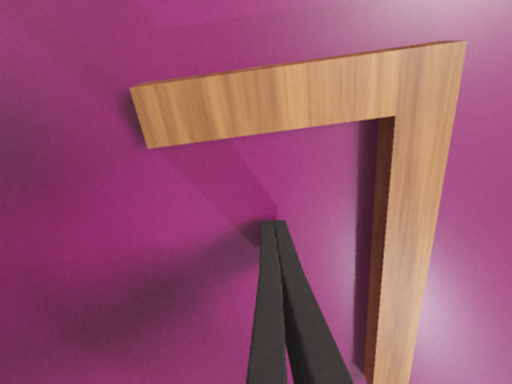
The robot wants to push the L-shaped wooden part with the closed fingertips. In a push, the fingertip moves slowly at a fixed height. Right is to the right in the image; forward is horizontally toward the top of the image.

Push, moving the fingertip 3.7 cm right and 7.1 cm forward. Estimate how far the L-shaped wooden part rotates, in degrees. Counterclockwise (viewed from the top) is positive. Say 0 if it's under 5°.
-12
